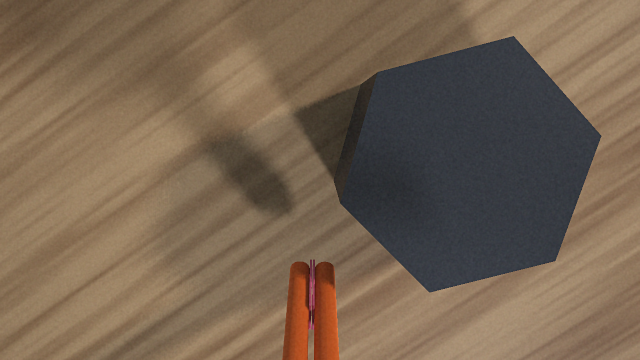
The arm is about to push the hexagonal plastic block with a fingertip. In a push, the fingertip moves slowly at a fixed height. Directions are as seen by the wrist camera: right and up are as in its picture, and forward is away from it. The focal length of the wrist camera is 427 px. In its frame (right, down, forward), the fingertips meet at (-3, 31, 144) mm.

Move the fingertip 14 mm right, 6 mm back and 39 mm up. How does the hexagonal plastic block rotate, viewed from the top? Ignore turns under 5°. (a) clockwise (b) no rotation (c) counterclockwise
a

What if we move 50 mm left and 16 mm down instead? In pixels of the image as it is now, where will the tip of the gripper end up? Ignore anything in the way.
(164, 318)
